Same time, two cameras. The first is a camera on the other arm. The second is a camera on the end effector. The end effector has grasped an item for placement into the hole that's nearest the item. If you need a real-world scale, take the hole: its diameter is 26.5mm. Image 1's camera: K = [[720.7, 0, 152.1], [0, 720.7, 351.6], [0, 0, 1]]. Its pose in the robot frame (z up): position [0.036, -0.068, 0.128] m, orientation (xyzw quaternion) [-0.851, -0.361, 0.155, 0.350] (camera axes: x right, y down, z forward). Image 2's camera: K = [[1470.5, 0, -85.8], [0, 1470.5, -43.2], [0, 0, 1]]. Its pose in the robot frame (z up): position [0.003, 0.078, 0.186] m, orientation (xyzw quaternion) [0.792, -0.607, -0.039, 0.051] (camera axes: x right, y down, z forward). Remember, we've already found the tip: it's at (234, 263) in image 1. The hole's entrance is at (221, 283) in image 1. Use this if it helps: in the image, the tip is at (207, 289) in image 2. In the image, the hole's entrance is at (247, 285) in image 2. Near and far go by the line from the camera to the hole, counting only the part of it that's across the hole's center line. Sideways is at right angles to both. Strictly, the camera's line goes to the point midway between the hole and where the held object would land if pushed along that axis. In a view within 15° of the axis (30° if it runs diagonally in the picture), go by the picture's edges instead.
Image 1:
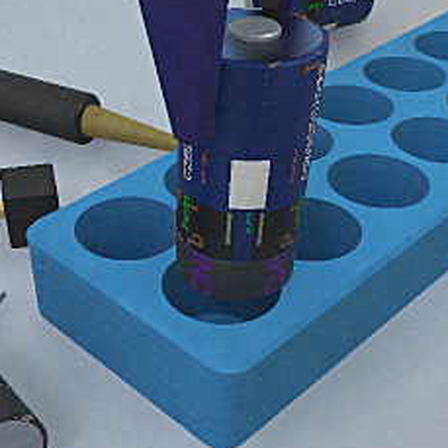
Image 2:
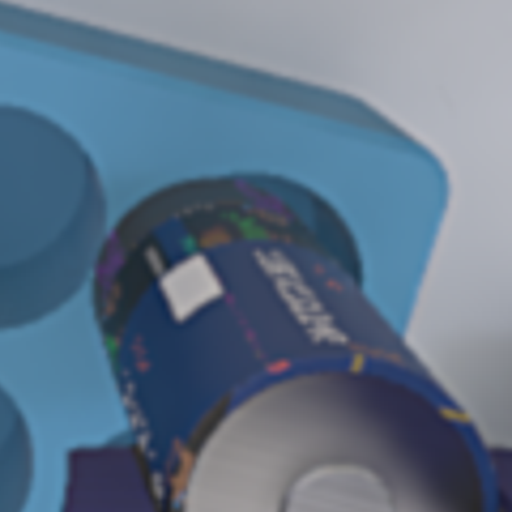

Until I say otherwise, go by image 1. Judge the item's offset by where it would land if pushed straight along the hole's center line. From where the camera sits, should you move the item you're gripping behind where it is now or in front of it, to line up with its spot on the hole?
In front

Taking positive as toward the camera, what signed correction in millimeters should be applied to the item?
+4.4 mm
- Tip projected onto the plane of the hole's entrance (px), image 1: (233, 272)
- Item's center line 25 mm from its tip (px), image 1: (242, 162)

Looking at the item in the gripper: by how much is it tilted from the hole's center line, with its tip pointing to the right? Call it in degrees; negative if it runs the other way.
0
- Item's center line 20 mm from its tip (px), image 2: (247, 361)
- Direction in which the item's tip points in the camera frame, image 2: [0.00, -0.13, 0.99]
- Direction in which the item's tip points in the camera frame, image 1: [0.01, 0.71, 0.71]
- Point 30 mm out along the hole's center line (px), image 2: (319, 397)
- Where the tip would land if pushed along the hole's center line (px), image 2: (203, 281)

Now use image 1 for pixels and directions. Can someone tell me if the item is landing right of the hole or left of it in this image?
It's landing right of it.

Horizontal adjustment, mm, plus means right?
-2.4 mm

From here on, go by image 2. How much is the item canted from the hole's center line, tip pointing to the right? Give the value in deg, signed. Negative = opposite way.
0

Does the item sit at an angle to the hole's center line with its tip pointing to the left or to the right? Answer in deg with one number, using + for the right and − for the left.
0
